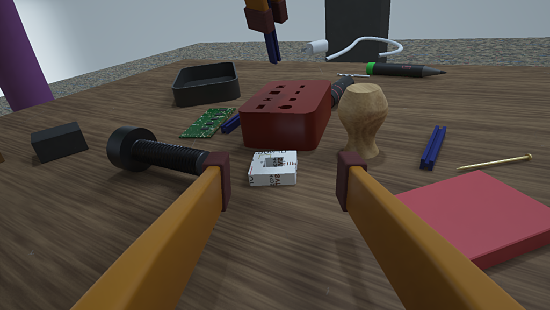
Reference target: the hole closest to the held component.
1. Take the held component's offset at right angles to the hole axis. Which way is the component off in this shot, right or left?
It's off to the left.

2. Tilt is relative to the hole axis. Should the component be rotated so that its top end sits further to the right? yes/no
yes
